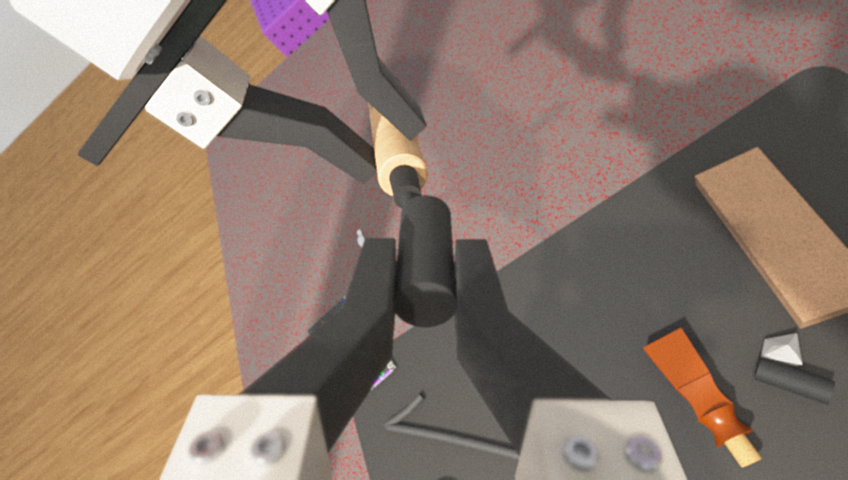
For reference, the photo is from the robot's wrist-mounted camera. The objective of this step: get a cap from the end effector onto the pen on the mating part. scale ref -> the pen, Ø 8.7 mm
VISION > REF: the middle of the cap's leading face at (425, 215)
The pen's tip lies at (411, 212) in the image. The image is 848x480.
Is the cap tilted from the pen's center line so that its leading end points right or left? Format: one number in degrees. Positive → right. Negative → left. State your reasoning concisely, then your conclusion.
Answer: Leading end at (425, 215)
30 mm back along its center line: (425, 296)
If it were straight, that would be at (446, 296)
The difference has a component of 21.1 px left
At about 4.71 px/mm, that's 21.1 / 4.71 = 4.5 mm
Its tail end leans asin(4.5 / 30) = 9° that way, so its leading end points right
Answer: 9
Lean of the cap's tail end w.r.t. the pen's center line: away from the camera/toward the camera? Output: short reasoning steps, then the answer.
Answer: Leading end at (425, 215)
30 mm back along its center line: (425, 296)
If it were straight, that would be at (446, 296)
The difference has a component of 4.1 px toward the camera
At about 3.3 px/mm, that's 4.1 / 3.3 = 1.2 mm
Its tail end leans asin(1.2 / 30) = 2° that way, so its leading end points away from the camera
Answer: toward
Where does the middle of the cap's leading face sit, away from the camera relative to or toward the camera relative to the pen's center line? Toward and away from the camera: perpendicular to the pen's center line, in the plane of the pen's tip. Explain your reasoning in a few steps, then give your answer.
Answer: Leading end at (425, 215), pen at (411, 212)
Gap along the axis ≈ 1.8 mm
Pushed straight on, it lands at (424, 211)
Its miss has a component of 2.4 px away from the camera
Scale that way ≈ 3.08 px/mm
Offset = 2.4 / 3.08 = 0.8 mm
Answer: away
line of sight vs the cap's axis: 35 degrees
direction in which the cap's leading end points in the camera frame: [0.02, -0.61, 0.79]
